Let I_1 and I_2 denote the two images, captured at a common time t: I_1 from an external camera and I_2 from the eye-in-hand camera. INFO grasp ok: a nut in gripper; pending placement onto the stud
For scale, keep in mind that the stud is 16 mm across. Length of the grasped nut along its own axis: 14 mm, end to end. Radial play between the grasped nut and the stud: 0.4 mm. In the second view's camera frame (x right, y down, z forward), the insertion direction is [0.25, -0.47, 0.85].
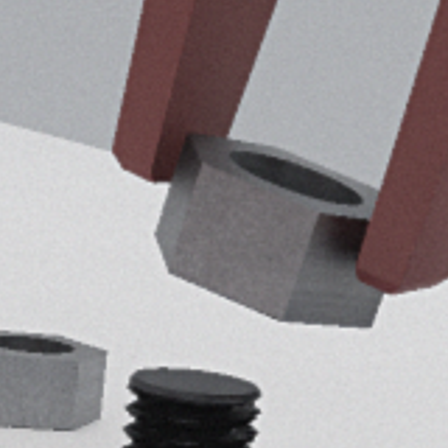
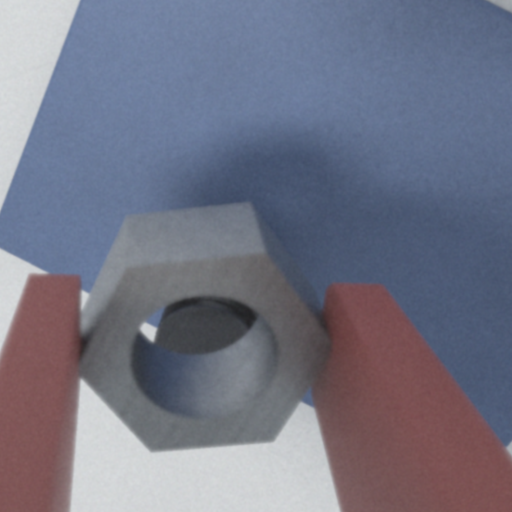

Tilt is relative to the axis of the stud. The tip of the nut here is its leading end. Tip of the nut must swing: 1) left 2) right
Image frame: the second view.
2

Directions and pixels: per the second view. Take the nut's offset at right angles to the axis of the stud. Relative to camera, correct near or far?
Far

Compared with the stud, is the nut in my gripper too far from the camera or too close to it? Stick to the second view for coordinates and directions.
It's too close to the camera.
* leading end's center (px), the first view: (261, 283)
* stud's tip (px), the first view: (196, 380)
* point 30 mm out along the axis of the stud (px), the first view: (225, 118)
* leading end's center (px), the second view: (196, 299)
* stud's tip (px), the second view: (204, 354)
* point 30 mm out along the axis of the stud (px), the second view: (162, 488)
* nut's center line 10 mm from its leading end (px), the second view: (202, 342)
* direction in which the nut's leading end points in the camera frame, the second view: [0.02, -0.50, 0.86]
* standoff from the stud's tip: 10.4 mm
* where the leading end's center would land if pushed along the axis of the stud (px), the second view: (209, 264)
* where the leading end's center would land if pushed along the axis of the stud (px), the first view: (251, 367)

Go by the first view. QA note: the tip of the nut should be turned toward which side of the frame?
Right

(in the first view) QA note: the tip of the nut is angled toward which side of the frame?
Left

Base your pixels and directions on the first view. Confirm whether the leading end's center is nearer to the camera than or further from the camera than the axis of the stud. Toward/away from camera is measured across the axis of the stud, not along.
further

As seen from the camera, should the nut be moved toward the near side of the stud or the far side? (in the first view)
near
